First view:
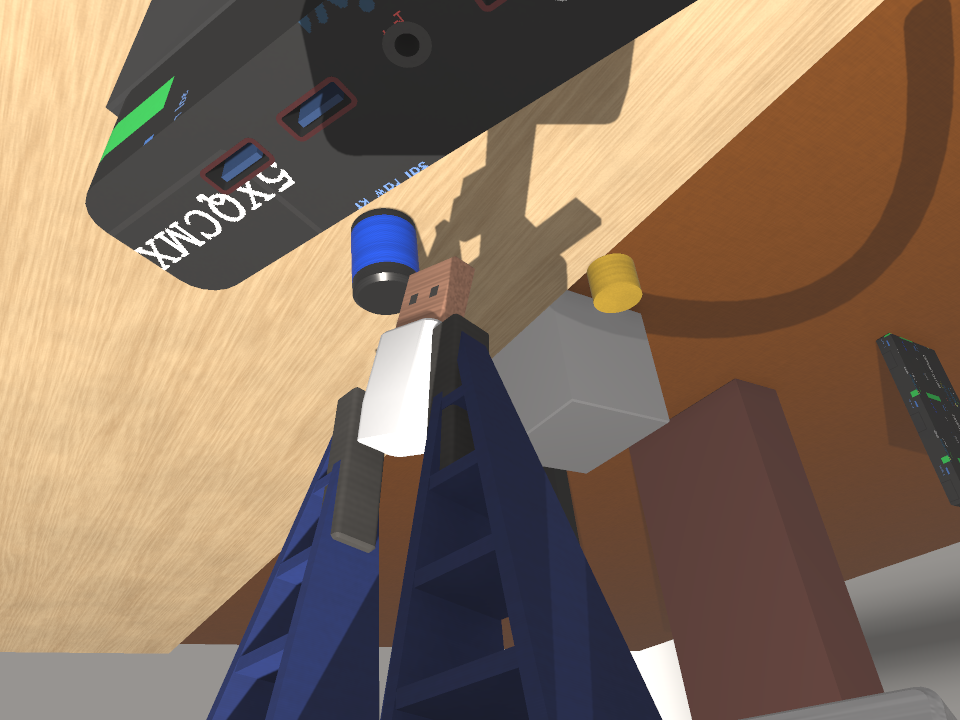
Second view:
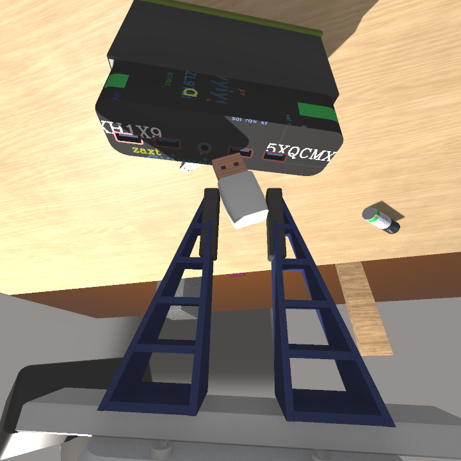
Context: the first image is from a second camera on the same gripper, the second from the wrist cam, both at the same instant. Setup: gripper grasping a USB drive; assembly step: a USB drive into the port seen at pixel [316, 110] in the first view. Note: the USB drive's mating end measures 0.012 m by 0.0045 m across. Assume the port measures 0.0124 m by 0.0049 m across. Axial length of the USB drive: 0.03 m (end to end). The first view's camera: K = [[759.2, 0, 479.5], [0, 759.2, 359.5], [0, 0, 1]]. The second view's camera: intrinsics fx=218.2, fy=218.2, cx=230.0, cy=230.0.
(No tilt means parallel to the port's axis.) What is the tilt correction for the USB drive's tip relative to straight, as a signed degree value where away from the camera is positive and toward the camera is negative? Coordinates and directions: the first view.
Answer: +16°

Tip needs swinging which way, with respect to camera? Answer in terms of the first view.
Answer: Away from the camera.

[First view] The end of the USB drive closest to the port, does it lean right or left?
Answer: It leans right.

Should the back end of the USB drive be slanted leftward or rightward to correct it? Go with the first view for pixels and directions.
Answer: It should be slanted rightward.

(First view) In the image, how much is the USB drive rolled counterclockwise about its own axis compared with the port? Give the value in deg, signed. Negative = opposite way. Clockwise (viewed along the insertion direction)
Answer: 11

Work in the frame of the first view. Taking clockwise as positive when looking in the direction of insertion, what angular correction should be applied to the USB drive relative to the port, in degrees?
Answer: 11°

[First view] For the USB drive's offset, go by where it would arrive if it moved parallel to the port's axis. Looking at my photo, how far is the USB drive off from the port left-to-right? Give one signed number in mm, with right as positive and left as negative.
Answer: +22 mm

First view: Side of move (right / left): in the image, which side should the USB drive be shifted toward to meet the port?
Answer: Left

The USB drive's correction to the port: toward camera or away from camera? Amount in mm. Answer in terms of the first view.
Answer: Toward camera, 8 mm.

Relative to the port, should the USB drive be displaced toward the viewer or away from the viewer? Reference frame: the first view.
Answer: Toward the viewer
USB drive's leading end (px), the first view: x=441, y=271
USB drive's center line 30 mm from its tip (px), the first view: x=398, y=444
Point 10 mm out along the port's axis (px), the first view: x=311, y=146
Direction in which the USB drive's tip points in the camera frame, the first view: [0.19, -0.90, 0.39]
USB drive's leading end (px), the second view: x=225, y=159
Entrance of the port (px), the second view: x=240, y=152
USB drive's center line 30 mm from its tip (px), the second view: x=251, y=219
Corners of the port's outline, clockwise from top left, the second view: x=230, y=147, x=252, y=150, x=250, y=156, x=228, y=154
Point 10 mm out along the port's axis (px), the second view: x=240, y=165
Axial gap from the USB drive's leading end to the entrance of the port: 28 mm
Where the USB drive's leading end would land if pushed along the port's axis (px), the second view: x=227, y=115
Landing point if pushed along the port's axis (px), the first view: x=440, y=162
